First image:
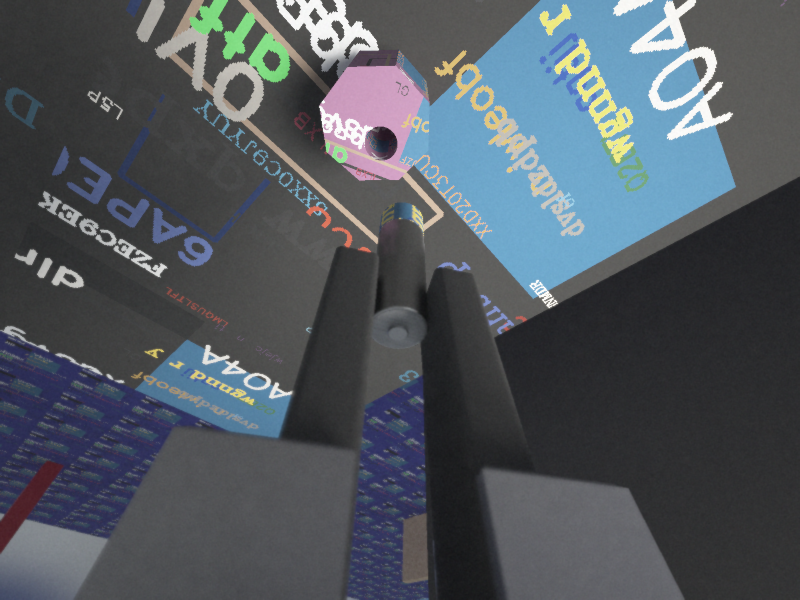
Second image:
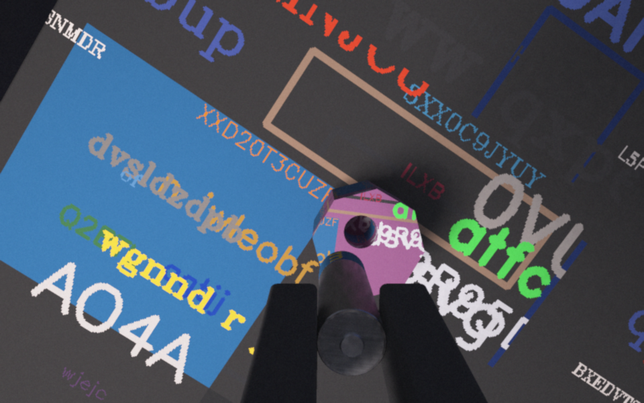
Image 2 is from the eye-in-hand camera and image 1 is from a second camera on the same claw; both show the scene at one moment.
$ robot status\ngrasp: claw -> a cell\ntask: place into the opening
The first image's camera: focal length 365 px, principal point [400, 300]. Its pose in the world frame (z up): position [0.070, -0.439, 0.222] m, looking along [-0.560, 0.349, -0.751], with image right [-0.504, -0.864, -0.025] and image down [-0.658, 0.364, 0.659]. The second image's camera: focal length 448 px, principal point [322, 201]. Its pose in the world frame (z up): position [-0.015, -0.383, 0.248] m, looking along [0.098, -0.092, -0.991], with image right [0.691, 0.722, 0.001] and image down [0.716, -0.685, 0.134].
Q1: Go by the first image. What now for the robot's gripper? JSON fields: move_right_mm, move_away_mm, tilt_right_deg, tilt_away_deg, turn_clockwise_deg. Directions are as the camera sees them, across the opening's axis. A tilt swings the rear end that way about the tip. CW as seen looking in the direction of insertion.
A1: {"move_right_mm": -11.5, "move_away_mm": -1.9, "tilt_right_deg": 0, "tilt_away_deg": -1, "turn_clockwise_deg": 0}
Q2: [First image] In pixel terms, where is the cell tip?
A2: [401, 221]
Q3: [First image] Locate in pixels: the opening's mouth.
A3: [381, 143]
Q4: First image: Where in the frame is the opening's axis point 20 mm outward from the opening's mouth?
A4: [378, 159]
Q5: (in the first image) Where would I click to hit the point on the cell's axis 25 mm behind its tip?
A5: [400, 265]
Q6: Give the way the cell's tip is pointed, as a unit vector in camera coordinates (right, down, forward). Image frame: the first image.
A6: [0.02, -0.67, 0.74]
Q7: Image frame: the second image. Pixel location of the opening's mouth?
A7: [360, 232]
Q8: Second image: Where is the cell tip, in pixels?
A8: [342, 273]
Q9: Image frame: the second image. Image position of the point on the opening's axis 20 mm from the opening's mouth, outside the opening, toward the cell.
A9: [364, 241]
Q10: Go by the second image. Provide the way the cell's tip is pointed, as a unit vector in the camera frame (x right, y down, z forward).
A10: [0.00, -0.12, 0.99]
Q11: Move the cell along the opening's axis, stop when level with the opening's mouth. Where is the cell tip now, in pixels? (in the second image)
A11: [335, 230]
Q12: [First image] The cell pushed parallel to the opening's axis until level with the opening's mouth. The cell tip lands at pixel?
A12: [404, 151]
